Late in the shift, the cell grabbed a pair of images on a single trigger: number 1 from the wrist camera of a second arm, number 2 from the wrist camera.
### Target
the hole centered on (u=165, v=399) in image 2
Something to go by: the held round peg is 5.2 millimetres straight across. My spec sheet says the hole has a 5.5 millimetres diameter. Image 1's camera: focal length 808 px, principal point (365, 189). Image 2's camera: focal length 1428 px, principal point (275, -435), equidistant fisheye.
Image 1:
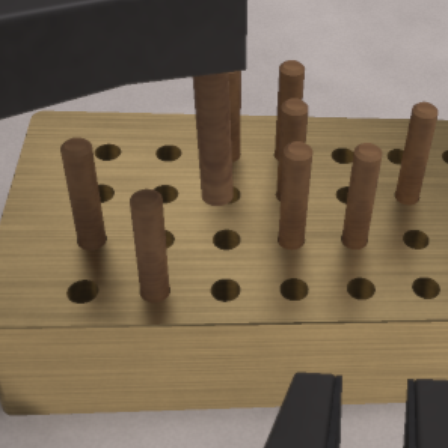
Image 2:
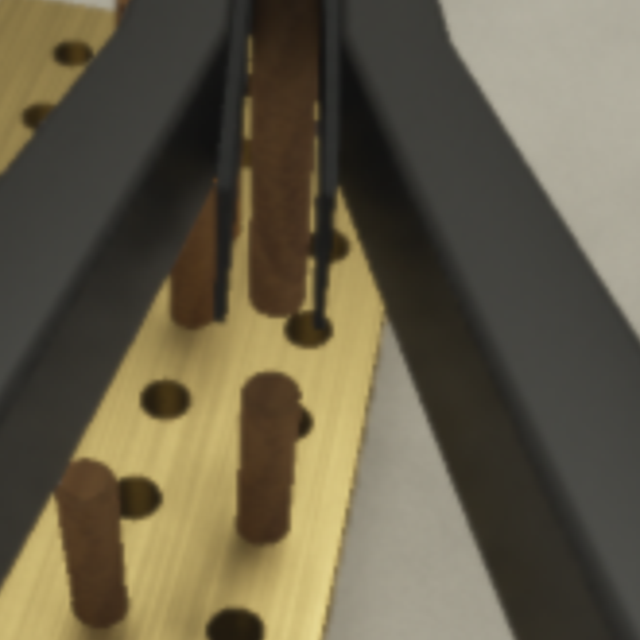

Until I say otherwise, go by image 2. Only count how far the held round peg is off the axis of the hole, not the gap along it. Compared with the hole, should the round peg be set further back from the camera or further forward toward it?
Further back

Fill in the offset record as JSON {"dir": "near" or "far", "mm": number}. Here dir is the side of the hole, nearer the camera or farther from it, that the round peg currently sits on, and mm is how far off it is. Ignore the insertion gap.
{"dir": "near", "mm": 3.5}

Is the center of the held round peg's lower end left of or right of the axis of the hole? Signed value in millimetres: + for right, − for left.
+10.6

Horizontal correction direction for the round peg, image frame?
left

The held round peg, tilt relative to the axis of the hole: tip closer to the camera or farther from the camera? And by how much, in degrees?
2° farther

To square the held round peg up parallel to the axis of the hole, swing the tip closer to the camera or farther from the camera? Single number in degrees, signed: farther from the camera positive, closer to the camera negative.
-2

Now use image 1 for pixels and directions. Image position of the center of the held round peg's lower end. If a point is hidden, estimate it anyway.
(217, 198)

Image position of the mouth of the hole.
(226, 239)

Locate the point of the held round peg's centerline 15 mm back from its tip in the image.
(213, 128)

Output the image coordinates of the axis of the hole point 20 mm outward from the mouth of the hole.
(226, 164)

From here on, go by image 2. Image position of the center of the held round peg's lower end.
(277, 300)

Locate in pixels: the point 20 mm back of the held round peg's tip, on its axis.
(281, 158)

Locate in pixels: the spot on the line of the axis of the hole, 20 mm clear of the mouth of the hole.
(162, 284)

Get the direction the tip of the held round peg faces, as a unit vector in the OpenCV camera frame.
[-0.02, 0.91, 0.41]

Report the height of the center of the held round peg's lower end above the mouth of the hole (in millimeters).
22.2

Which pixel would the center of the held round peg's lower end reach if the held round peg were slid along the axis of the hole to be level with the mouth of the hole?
(269, 429)

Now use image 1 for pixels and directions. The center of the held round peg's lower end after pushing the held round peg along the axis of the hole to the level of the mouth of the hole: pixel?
(218, 283)
